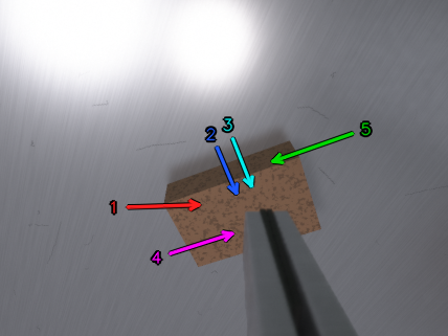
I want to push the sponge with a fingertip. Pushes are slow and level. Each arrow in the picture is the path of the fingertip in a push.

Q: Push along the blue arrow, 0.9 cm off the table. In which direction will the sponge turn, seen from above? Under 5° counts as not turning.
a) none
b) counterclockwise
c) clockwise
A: a
